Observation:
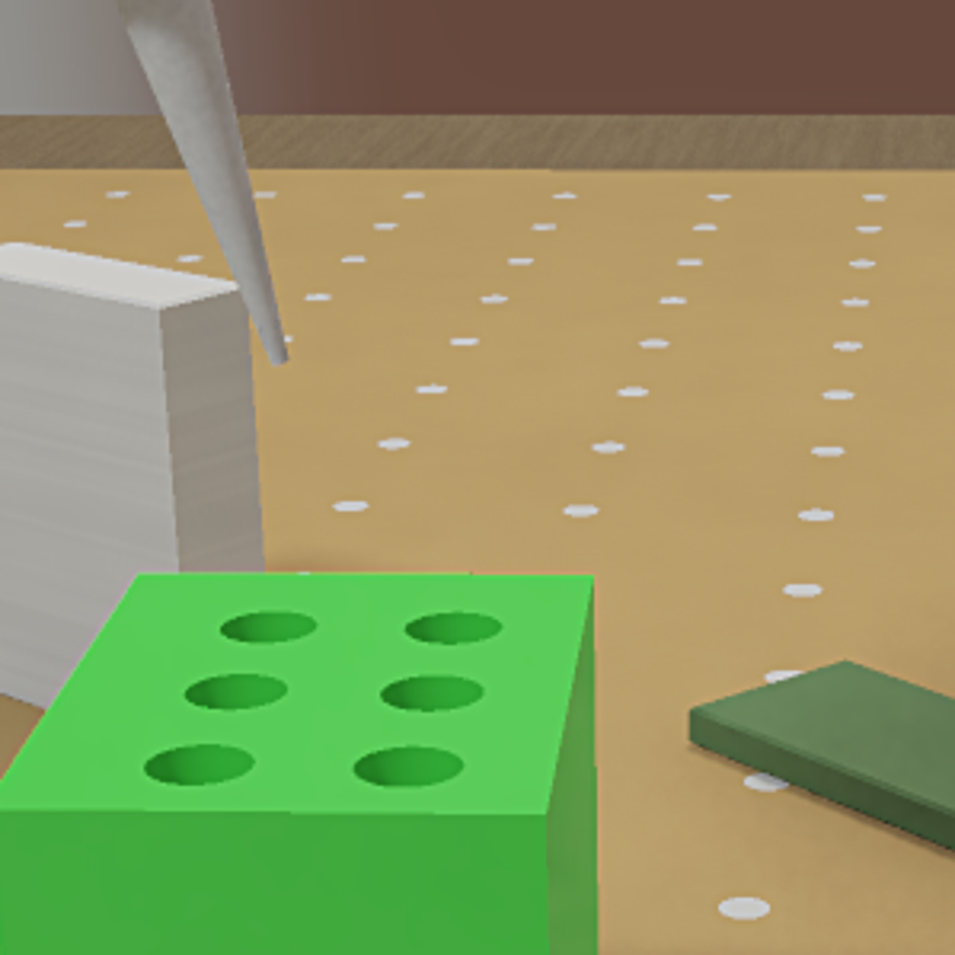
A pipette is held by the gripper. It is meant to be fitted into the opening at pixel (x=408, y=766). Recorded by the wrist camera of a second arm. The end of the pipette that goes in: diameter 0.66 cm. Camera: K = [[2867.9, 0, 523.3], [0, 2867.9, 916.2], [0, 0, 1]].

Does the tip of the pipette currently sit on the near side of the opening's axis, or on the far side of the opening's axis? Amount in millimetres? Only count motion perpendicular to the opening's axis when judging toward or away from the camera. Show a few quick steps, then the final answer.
Bottom at (280, 361), opening at (408, 766)
Gap along the axis ≈ 35.7 mm
Pushed straight in, it lands at (307, 823)
Its miss has a component of 51.7 px to the near side
Scale that way ≈ 4.81 px/mm
Offset = 51.7 / 4.81 = 10.7 mm
=> Near side, 10.7 mm

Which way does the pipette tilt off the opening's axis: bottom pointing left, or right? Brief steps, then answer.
Bottom at (280, 361)
20 mm back along its center line: (193, 91)
If it were straight, that would be at (262, 72)
The difference has a component of 69.4 px left
At about 14.75 px/mm, that's 69.4 / 14.75 = 4.7 mm
Its top leans asin(4.7 / 20) = 14° that way, so its bottom points right
=> Right

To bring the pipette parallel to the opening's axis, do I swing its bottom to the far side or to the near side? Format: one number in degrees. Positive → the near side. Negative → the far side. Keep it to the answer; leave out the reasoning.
8

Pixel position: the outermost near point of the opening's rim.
(410, 787)

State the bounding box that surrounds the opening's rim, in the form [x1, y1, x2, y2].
[352, 746, 464, 787]

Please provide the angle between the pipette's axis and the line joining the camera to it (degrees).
70°
